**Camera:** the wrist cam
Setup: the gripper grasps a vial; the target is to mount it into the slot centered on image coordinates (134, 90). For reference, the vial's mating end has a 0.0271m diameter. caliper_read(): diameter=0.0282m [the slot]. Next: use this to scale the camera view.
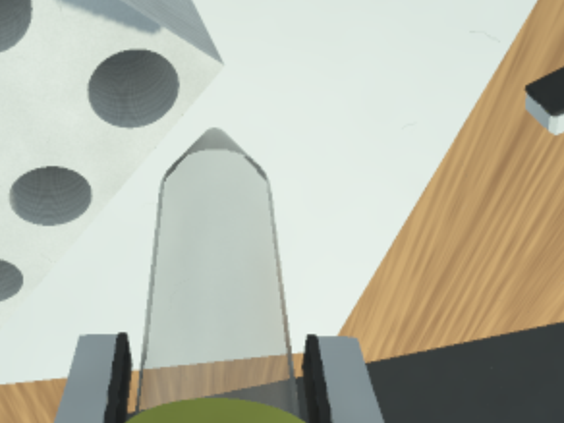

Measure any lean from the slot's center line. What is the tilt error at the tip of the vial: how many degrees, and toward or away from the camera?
7.9° away from the camera
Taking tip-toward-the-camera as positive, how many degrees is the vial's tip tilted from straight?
-7.9 degrees
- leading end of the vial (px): (214, 138)
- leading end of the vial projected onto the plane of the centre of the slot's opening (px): (192, 82)
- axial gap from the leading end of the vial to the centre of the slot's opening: 28 mm
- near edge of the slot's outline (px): (119, 52)
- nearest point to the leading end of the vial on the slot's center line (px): (149, 148)
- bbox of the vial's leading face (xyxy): [202, 127, 226, 148]
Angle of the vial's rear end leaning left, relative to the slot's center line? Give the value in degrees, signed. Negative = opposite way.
12.7
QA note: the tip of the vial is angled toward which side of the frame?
Right
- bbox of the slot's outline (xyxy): [87, 49, 179, 127]
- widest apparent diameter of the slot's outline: 92 px
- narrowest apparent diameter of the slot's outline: 78 px
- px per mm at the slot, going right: 3.3
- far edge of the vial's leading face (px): (217, 147)
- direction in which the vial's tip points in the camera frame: [0.05, -0.65, 0.76]
